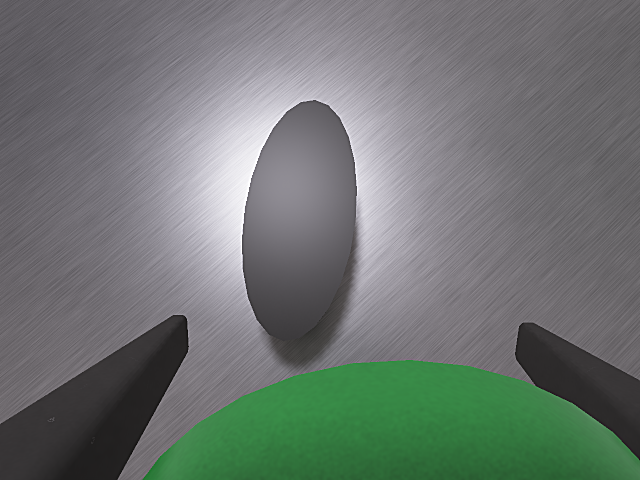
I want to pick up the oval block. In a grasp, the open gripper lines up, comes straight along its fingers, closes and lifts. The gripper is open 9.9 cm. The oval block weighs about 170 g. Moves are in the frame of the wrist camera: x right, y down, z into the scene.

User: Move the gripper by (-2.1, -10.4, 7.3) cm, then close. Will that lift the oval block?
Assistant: No.
